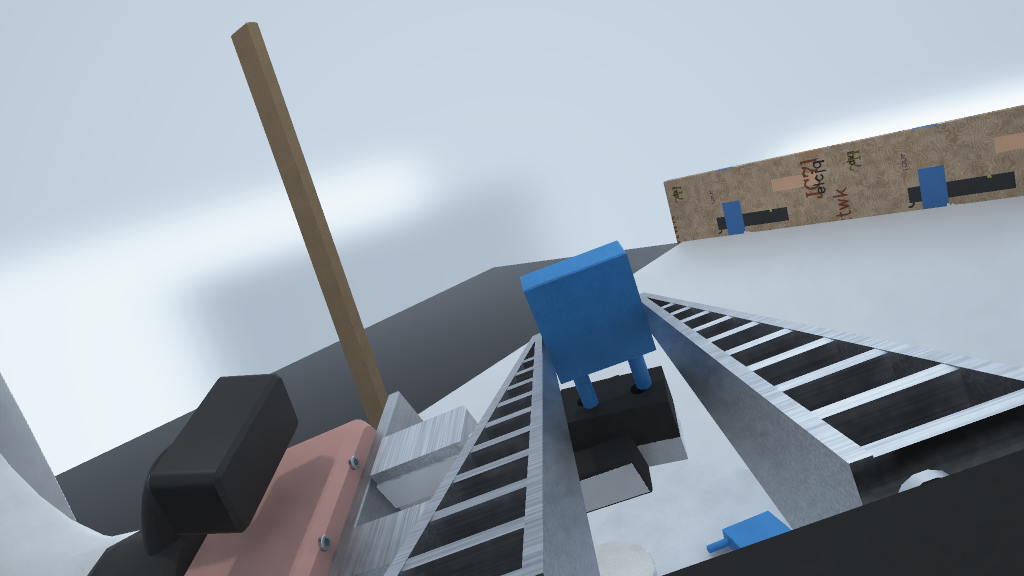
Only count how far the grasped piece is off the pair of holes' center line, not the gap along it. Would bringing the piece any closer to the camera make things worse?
Yes
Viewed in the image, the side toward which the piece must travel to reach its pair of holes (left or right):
Left
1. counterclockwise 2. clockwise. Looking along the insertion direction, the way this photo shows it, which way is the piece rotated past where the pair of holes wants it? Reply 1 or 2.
1
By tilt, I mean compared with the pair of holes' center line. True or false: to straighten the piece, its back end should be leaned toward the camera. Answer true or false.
true
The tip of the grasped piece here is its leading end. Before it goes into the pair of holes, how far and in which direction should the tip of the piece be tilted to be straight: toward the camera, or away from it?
2° away from the camera
